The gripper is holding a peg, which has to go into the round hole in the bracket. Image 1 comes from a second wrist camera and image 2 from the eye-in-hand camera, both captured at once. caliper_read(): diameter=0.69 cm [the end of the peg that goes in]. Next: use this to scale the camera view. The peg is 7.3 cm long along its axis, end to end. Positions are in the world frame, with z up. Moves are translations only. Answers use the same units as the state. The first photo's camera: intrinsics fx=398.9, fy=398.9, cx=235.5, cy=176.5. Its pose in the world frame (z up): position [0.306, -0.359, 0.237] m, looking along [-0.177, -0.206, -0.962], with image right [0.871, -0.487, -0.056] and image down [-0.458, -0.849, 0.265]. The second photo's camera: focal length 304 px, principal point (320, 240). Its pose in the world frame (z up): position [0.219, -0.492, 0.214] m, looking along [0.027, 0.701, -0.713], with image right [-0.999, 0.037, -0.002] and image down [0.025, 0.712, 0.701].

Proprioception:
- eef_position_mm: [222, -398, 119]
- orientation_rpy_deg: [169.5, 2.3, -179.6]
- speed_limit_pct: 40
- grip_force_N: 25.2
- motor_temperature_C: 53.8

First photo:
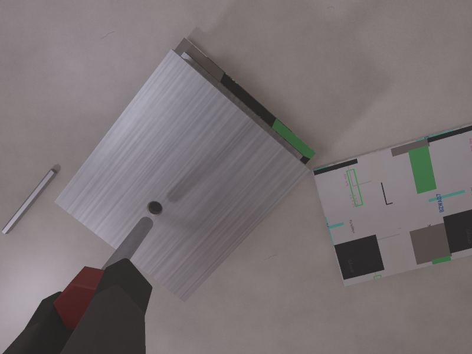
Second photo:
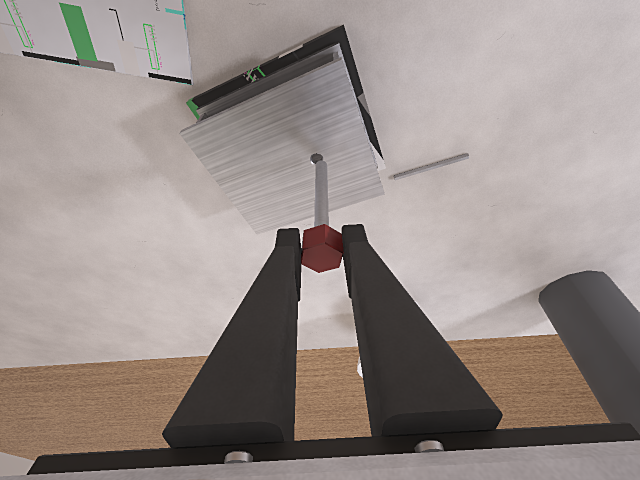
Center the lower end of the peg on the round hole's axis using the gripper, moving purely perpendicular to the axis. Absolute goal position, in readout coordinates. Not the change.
[225, -396, 119]
